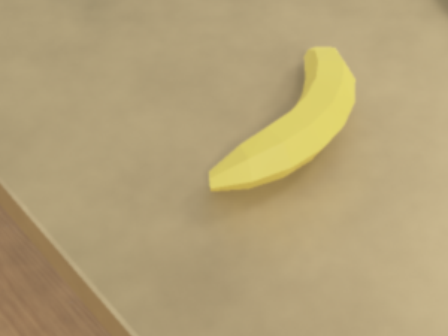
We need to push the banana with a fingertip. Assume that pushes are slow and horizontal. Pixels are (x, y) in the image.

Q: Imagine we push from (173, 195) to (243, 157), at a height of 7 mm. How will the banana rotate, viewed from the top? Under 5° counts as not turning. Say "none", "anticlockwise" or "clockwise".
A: none

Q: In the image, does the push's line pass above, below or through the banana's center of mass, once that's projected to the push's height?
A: Through it

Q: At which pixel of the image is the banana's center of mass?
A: (305, 115)

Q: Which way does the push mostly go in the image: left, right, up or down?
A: right
